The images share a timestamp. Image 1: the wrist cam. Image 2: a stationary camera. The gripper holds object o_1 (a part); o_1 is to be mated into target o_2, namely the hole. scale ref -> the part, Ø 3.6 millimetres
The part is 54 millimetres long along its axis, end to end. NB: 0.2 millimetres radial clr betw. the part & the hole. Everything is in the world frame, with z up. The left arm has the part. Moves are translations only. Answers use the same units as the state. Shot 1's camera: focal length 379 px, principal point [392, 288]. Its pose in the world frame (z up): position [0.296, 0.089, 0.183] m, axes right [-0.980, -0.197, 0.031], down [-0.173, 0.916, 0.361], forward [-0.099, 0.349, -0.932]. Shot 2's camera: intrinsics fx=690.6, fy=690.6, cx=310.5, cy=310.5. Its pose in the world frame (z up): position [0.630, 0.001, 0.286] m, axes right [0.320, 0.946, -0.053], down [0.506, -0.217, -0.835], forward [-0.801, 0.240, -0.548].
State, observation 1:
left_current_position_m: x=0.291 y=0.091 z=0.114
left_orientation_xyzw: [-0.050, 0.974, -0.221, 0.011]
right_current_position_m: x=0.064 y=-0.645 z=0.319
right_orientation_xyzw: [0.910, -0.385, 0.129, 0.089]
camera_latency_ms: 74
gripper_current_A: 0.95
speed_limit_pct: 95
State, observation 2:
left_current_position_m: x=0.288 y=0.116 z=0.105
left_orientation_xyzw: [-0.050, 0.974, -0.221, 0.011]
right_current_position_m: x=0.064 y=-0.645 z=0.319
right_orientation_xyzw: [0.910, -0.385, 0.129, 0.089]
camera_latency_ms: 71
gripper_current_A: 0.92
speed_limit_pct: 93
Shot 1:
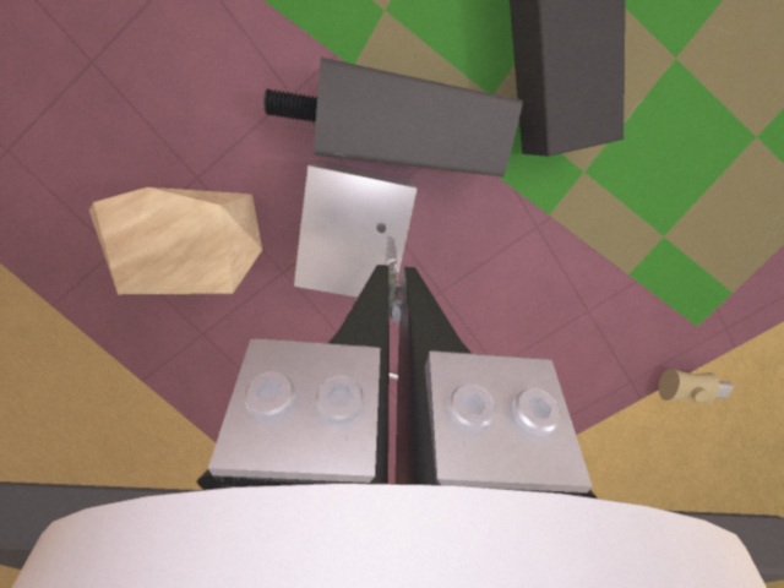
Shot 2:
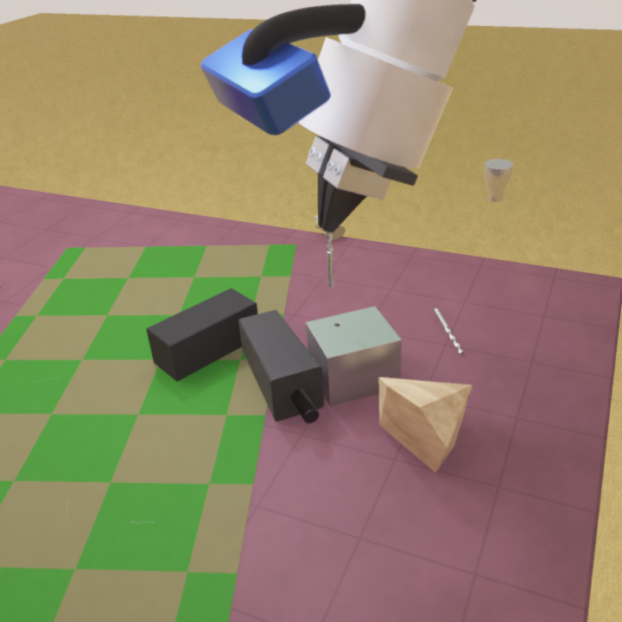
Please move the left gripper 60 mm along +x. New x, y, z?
x=0.348 y=0.116 z=0.105

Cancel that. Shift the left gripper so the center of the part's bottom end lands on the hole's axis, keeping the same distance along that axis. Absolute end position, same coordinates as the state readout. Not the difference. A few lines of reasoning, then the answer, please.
Now at x=0.288 y=0.116 z=0.105
Move by x=0.002 y=0.002 z=0.000
x: 0.288 + 0.002 = 0.290
y: 0.116 + 0.002 = 0.118
z: 0.105 + 0.000 = 0.105
Answer: x=0.290 y=0.118 z=0.105
